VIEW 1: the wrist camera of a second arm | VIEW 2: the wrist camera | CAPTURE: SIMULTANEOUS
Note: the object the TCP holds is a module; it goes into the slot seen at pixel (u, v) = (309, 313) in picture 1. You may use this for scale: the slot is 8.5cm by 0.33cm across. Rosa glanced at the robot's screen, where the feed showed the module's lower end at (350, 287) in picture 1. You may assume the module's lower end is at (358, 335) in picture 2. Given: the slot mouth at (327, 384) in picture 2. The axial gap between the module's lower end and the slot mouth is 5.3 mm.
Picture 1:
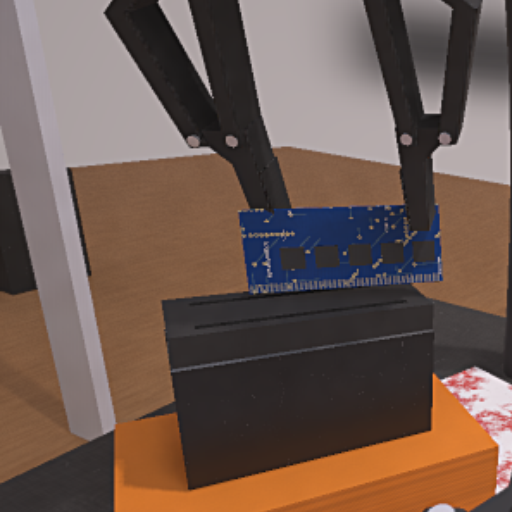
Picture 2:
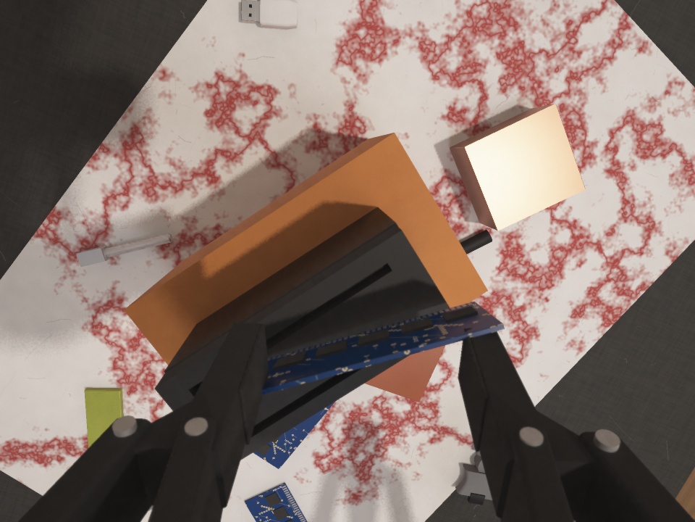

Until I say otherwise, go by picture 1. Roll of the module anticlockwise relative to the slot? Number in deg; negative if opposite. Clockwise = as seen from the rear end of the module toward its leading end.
-17
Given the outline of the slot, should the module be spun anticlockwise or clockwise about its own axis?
Anticlockwise
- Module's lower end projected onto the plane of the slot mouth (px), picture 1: (350, 297)
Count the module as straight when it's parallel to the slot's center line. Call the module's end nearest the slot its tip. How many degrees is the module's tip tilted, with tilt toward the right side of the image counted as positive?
3°
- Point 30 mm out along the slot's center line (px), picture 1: (306, 245)
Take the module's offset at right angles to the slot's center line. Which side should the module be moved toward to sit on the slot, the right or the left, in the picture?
left
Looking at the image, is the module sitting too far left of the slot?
No
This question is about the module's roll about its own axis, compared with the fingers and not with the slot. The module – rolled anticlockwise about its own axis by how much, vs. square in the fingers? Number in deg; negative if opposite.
17
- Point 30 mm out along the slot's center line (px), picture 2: (330, 429)
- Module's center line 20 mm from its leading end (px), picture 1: (346, 243)
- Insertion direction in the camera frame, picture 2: [-0.07, -0.22, 0.97]
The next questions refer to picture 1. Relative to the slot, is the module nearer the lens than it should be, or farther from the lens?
Farther
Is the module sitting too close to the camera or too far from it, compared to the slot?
Too far
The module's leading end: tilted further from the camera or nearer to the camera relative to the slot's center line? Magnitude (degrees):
9° nearer
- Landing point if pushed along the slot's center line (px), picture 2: (357, 330)
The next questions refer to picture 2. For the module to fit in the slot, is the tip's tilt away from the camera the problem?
Yes
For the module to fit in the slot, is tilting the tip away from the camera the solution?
No
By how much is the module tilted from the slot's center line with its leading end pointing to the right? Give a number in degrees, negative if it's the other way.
5
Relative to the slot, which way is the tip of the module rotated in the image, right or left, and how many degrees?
Right, 5 degrees
